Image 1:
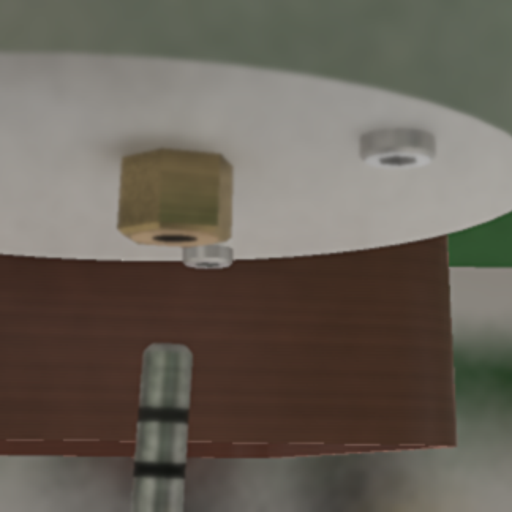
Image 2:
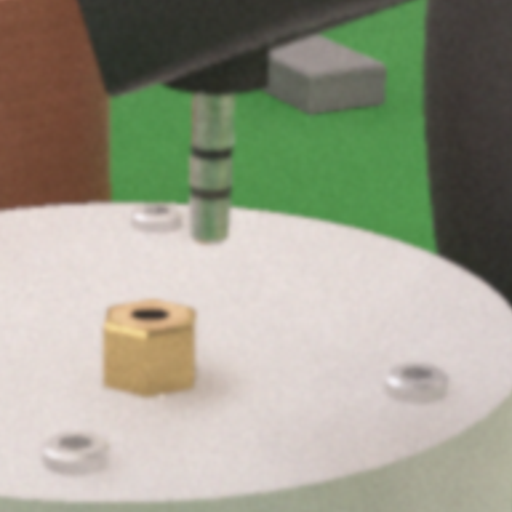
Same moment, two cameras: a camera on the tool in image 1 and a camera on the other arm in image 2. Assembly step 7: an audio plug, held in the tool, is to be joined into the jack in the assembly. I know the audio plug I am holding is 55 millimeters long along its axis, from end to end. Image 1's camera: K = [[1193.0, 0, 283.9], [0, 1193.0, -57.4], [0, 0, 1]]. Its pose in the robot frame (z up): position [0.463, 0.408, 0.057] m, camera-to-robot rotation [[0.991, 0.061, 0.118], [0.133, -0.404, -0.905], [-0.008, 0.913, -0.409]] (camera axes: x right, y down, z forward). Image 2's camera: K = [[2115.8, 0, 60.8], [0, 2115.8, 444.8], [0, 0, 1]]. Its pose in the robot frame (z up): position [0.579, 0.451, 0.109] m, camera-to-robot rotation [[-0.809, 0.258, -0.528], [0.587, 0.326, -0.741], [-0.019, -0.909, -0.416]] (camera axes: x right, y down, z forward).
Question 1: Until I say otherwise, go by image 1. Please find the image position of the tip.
[168, 345]
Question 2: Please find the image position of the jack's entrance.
[174, 238]
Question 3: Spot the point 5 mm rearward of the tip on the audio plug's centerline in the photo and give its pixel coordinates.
[163, 420]
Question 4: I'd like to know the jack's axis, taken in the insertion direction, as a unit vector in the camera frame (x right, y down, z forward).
[0.01, -0.91, 0.41]
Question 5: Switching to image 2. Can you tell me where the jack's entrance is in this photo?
[150, 314]
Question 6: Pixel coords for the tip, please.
[209, 241]
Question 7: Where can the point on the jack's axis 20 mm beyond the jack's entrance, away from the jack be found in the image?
[149, 100]
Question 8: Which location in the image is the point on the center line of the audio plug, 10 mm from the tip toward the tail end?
[212, 128]
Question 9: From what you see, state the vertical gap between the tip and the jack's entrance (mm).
9.0
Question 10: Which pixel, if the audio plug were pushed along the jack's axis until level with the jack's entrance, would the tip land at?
[208, 338]
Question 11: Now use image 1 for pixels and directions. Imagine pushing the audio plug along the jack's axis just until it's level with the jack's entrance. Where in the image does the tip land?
[174, 219]
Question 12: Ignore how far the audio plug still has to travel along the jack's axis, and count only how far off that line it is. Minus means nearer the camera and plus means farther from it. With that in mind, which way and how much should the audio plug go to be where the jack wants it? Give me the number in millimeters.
+7.8 mm
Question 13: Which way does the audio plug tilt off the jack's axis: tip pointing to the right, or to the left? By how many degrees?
1.6° right
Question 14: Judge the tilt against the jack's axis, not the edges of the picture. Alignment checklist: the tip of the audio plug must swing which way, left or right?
left
